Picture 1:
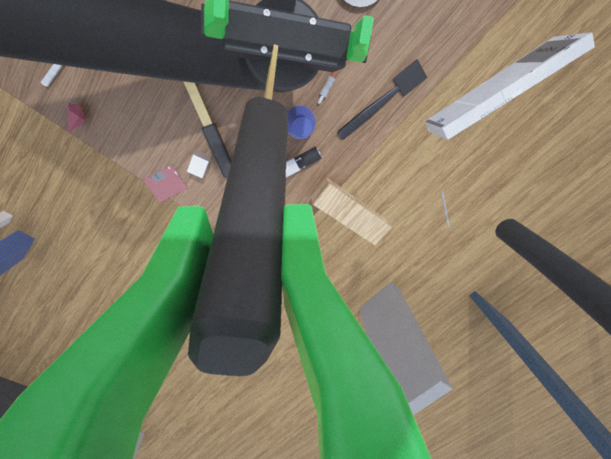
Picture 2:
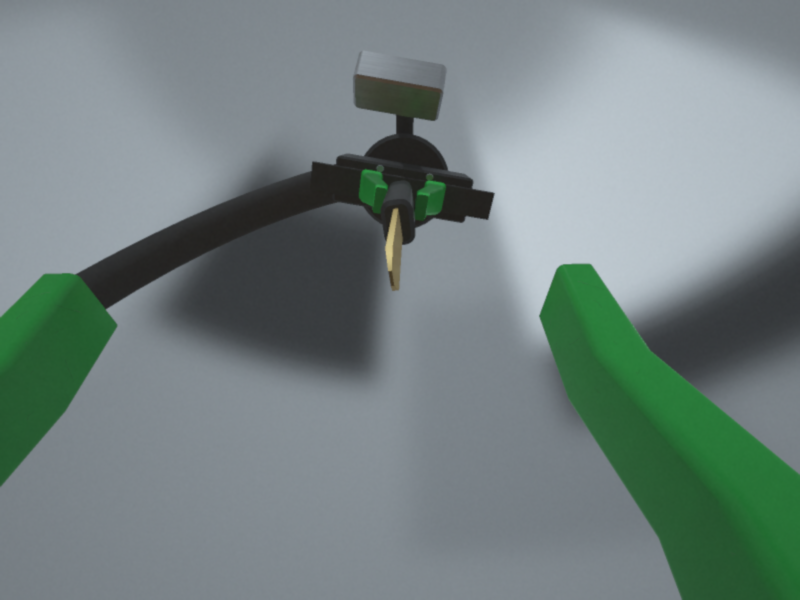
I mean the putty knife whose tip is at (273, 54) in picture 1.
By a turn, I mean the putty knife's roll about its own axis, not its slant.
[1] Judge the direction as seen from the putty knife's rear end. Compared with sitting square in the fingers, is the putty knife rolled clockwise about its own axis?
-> yes

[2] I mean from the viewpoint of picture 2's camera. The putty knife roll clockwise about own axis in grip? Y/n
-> no
